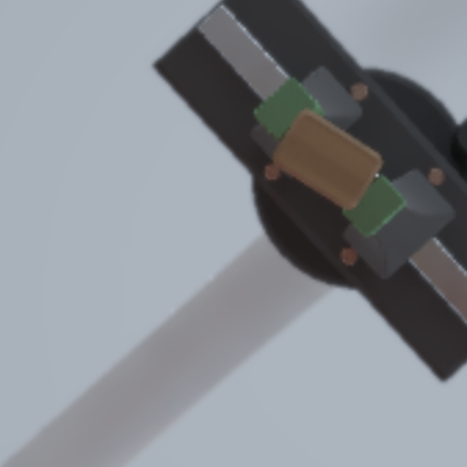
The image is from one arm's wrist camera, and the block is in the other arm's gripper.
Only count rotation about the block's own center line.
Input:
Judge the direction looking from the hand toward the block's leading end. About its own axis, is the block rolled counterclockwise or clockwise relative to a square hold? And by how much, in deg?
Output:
15.1° clockwise
